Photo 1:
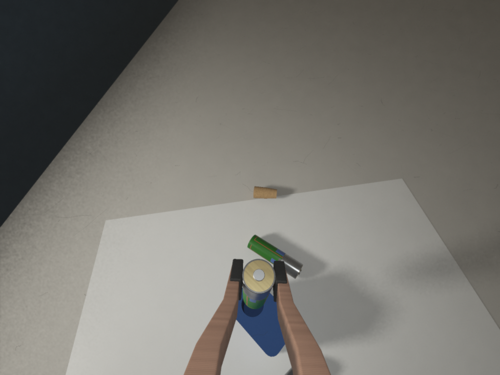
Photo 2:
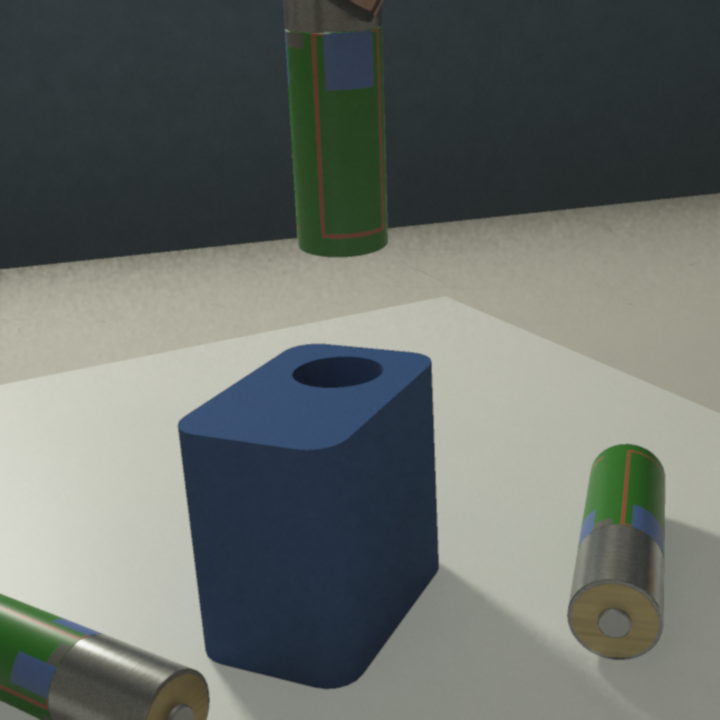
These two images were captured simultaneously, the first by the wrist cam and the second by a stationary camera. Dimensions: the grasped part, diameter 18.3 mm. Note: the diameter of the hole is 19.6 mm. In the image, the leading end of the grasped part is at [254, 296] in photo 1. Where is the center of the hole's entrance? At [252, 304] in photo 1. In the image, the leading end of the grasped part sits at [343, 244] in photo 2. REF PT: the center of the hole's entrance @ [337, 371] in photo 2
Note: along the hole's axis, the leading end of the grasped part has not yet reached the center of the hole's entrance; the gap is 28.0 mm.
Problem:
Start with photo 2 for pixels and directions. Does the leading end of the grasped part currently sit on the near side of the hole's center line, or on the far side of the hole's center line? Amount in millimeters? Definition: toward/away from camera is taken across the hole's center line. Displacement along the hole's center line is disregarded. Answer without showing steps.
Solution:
2.2 mm to the near side
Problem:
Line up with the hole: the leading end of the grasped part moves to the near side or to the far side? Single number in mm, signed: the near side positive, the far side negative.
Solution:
-2.2
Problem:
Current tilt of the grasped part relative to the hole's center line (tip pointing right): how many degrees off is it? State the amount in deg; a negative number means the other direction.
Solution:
-1
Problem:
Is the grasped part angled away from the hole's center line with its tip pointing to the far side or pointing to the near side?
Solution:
Far side
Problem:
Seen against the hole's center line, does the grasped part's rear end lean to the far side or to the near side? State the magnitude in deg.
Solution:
4 degrees to the near side
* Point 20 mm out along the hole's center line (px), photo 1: [251, 300]
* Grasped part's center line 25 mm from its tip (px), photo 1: [255, 289]
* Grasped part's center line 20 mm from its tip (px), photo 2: [338, 146]
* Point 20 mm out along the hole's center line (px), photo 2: [331, 281]
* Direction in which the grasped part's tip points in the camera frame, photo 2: [0.04, 0.92, 0.40]
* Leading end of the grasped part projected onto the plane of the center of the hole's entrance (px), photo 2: [351, 374]
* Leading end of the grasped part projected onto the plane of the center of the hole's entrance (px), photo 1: [255, 301]
